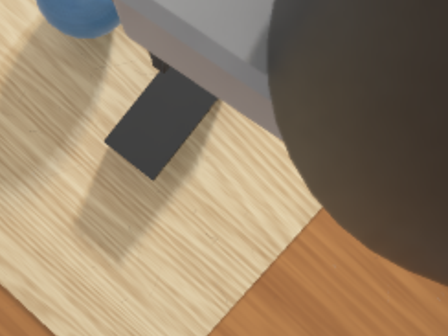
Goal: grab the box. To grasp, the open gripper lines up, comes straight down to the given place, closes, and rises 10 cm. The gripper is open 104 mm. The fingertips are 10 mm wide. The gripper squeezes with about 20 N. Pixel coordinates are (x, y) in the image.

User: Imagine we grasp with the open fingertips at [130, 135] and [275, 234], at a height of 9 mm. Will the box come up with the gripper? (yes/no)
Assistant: no
